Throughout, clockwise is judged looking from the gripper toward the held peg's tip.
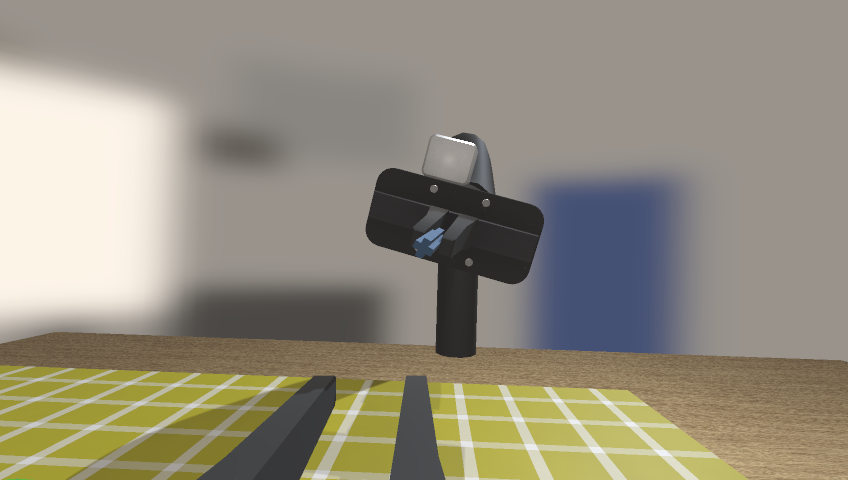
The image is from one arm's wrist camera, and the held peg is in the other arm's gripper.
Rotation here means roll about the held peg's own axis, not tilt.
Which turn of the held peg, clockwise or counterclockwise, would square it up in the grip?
clockwise
